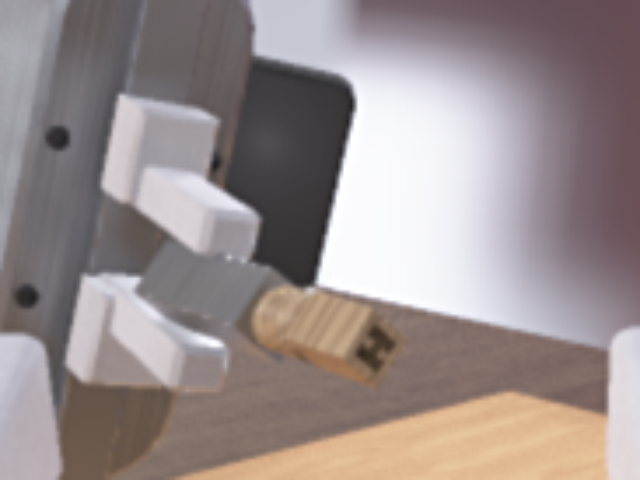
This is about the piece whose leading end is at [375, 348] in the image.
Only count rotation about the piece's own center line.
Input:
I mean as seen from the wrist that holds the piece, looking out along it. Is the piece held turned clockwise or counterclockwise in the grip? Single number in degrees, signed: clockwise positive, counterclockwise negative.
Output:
-31

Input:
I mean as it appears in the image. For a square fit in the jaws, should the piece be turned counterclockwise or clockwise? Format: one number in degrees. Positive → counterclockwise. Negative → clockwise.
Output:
31

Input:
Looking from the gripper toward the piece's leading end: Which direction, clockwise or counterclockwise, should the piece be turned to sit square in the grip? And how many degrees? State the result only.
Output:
Clockwise, 31°
